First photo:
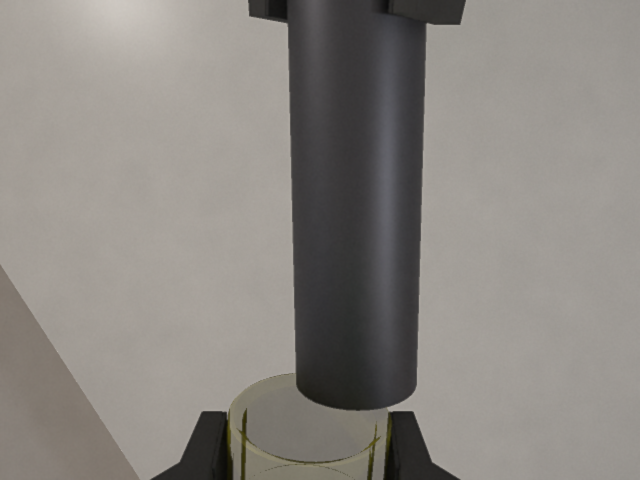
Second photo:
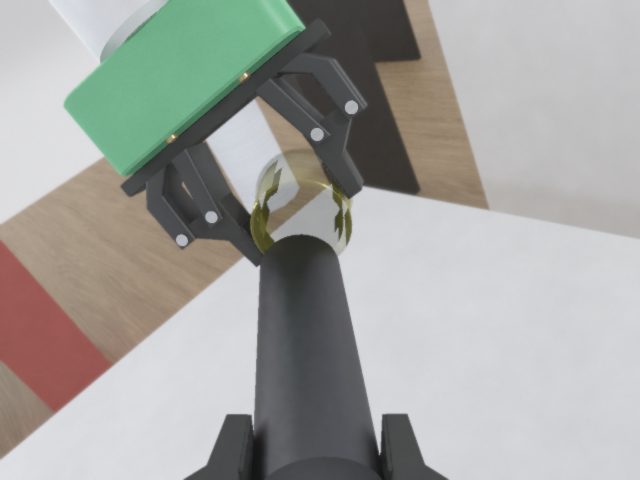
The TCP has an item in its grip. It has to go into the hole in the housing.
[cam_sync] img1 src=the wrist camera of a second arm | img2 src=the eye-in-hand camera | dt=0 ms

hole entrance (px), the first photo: (310, 412)
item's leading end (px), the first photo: (355, 380)
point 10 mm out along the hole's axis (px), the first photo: (312, 373)
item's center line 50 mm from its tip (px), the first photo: (356, 183)
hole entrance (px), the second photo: (301, 227)
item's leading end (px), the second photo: (300, 269)
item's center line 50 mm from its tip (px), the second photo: (307, 354)
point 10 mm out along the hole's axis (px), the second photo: (299, 239)
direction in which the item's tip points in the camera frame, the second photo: [-0.08, -0.47, 0.88]
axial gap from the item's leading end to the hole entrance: 1 mm
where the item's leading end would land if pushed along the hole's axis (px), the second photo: (300, 267)
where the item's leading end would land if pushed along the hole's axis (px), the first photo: (355, 385)
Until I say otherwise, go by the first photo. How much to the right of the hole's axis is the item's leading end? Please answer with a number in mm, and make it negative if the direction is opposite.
10
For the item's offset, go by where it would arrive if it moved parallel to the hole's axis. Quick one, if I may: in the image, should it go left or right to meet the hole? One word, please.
left
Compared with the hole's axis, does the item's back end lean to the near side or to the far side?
far side
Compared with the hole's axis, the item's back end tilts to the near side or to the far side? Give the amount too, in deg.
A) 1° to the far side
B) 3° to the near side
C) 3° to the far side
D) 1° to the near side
C
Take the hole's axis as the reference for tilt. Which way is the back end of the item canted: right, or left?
It's canted left.
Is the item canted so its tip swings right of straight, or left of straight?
Right
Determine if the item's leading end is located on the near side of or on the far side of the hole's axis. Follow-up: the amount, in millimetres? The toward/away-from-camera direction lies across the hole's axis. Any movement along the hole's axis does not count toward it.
far side, 14 mm
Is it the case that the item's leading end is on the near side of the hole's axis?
no
